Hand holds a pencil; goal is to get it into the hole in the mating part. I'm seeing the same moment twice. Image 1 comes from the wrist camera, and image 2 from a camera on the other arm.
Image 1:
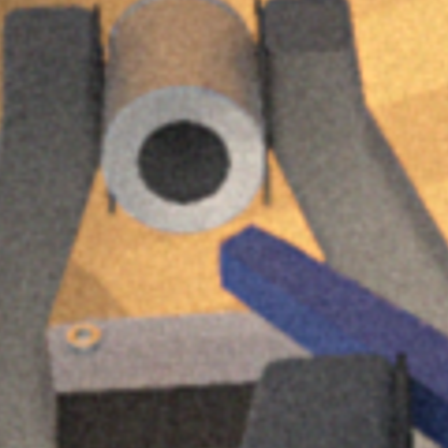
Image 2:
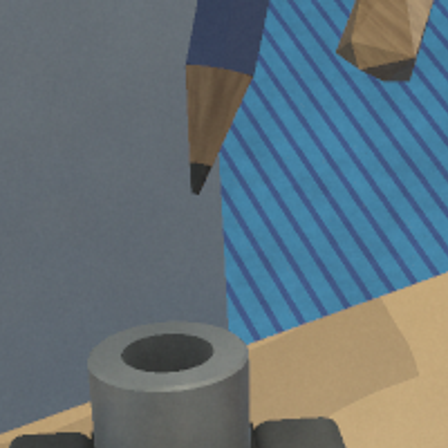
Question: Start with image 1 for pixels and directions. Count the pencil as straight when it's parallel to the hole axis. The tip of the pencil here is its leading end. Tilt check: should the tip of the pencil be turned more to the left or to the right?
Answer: right
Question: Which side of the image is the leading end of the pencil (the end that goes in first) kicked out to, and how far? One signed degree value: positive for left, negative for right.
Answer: 14°
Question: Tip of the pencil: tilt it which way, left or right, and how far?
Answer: 14° to the right
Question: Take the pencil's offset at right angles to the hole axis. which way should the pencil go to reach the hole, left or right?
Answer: left
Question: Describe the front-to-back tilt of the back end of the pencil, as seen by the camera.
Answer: Leaning toward the camera
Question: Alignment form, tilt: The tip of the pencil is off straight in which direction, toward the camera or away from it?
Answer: The tip is off straight by 19° away from the camera.
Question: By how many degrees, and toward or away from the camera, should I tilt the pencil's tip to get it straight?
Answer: 19 degrees, toward the camera.
